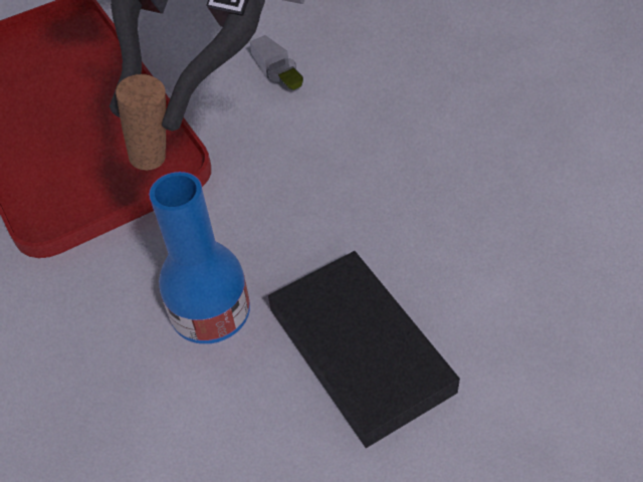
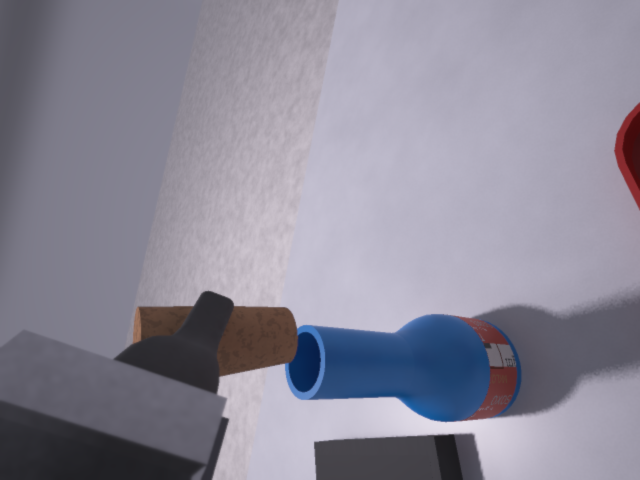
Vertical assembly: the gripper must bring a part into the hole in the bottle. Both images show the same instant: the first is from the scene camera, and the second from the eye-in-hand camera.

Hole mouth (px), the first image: (175, 191)
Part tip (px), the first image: (147, 156)
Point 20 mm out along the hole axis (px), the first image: (166, 160)
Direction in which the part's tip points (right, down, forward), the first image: [-0.11, 0.58, 0.81]
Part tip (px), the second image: (285, 334)
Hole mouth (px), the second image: (303, 361)
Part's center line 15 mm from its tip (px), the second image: (237, 338)
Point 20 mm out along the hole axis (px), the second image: (250, 359)
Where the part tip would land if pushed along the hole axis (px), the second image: (325, 337)
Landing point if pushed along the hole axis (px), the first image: (154, 178)
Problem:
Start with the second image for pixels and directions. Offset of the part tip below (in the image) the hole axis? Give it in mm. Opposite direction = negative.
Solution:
-8
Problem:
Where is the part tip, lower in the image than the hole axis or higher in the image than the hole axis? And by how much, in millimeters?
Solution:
Higher, 8 mm
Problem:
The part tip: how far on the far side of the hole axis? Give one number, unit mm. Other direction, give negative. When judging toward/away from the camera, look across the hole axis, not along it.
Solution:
-12
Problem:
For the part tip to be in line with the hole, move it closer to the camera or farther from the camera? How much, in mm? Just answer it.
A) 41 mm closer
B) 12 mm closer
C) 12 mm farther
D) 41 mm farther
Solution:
C
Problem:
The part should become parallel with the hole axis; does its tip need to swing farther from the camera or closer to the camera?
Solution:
Farther
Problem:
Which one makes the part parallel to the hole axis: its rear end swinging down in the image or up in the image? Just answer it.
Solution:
Up
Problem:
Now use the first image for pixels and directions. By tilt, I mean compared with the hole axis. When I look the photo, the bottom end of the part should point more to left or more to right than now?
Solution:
right
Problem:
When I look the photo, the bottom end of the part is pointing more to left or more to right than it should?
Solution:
left
